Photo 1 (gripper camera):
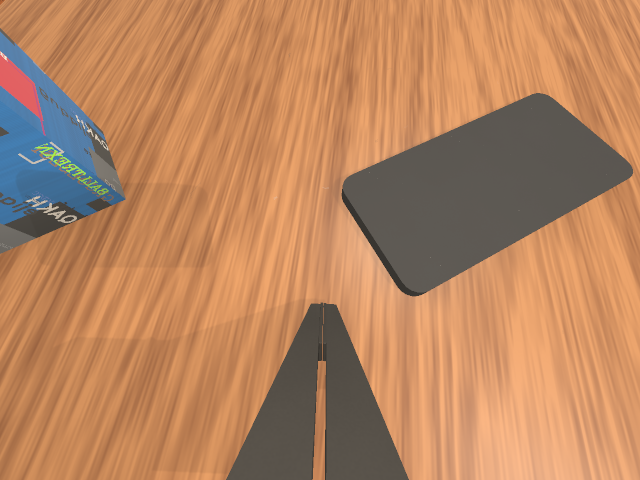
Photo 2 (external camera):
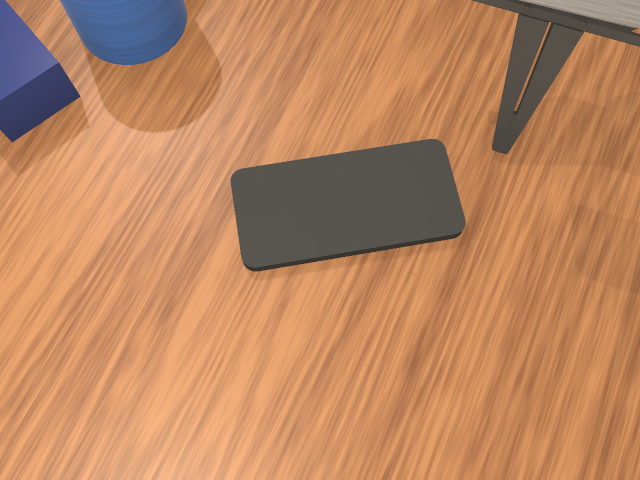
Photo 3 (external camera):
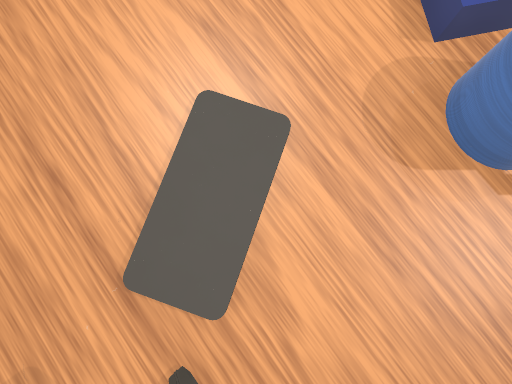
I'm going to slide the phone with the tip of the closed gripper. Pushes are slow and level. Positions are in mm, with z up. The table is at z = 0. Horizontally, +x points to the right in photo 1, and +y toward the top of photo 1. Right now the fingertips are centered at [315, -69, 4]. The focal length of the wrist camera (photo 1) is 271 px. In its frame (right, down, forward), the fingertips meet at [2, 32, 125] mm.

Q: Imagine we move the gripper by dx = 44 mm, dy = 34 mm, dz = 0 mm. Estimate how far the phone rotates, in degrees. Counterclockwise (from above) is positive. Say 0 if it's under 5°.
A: 0

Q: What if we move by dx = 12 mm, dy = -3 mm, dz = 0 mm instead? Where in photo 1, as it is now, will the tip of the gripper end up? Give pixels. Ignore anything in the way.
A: [349, 317]

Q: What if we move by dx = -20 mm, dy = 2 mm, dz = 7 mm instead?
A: [278, 302]

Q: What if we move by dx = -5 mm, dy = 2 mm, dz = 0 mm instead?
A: [311, 306]
